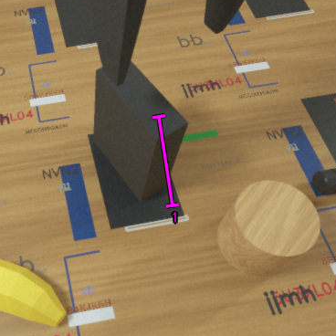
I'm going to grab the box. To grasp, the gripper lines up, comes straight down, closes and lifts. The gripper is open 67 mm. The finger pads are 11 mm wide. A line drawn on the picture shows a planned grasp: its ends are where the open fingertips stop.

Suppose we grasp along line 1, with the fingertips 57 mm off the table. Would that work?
No.
